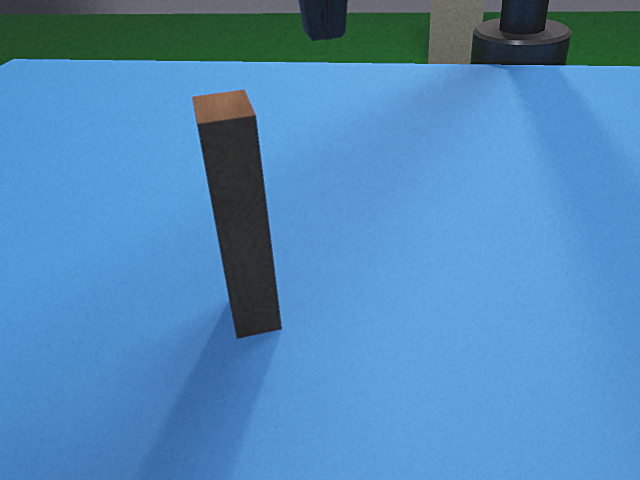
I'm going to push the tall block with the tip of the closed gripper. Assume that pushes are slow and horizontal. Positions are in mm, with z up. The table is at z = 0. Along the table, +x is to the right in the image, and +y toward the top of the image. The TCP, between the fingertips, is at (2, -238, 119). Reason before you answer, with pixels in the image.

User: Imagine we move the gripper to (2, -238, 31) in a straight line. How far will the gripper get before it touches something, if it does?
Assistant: Path of the gripper's tip: (324, 36) to (334, 238)
Height above the table: 119 mm to 31 mm
Nothing is in the way.
Answer: All the way
